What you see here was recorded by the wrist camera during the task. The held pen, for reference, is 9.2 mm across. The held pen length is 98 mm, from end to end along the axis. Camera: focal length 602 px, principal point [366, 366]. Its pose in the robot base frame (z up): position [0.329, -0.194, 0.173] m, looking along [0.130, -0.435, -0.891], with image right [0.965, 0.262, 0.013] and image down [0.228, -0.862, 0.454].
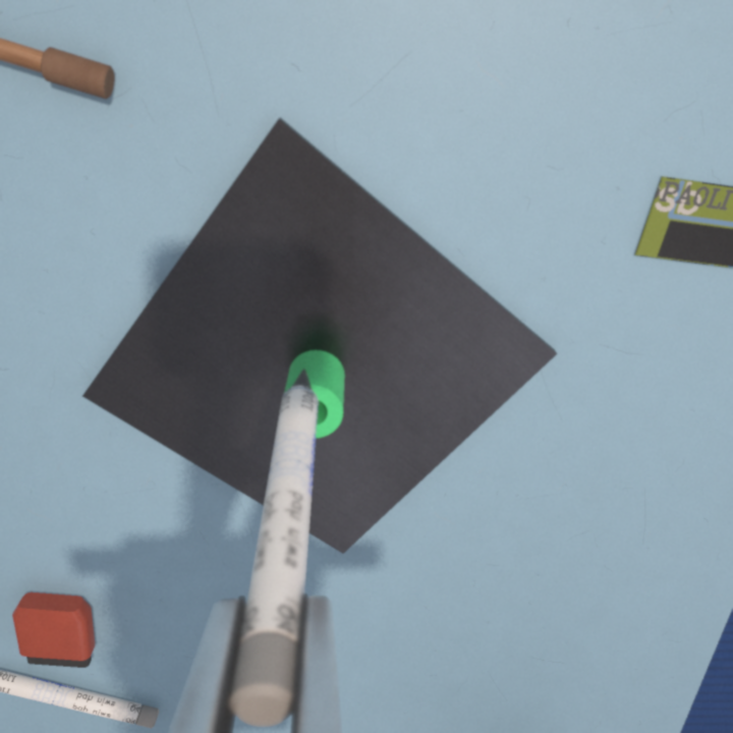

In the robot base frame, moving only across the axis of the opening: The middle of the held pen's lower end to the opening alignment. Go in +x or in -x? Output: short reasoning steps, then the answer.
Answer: Move right ≈ 4.3 mm, along [1.00, 0.09, 0.00]
Move away from the camera ≈ 25.6 mm, along [0.09, -1.00, 0.00]
x: 4.3 × 1.0 + 25.6 × 0.09 = 6.6 mm
Final answer: +x
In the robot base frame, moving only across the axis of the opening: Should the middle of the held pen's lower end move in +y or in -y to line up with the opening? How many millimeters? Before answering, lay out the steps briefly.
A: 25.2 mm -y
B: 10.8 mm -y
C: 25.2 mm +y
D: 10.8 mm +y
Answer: Move right ≈ 4.3 mm, along [1.00, 0.09, 0.00]
Move away from the camera ≈ 25.6 mm, along [0.09, -1.00, 0.00]
y: 4.3 × 0.09 + 25.6 × -1.0 = -25.2 mm
Final answer: A
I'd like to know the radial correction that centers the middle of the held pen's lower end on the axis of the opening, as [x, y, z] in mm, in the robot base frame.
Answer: [6.7, -25.1, 0.0]
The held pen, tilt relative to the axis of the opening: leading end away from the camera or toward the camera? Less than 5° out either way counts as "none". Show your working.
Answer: Leading end at [304, 370]
50 mm back along its center line: [289, 486]
If it were straight, that would be at [285, 480]
The difference has a component of 5.1 px away from the camera
At about 3.83 px/mm, that's 5.1 / 3.83 = 1.3 mm
Its rear end leans asin(1.3 / 50) = 1° that way, so its leading end points toward the camera
Final answer: none
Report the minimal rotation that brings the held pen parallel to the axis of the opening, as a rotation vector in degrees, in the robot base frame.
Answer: [-1, -1, 0]
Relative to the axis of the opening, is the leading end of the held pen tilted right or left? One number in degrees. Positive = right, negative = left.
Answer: -1
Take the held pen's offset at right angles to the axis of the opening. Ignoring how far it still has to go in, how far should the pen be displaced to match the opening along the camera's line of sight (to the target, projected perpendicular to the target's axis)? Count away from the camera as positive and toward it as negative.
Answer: +25.6 mm
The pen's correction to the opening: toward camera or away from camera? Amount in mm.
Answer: Away from camera, 25.6 mm.
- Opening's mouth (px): [312, 412]
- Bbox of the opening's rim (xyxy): [296, 398, 327, 425]
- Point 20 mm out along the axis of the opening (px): [307, 446]
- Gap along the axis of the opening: 20.0 mm
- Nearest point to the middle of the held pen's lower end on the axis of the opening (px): [307, 446]
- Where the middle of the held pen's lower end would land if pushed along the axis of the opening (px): [309, 340]
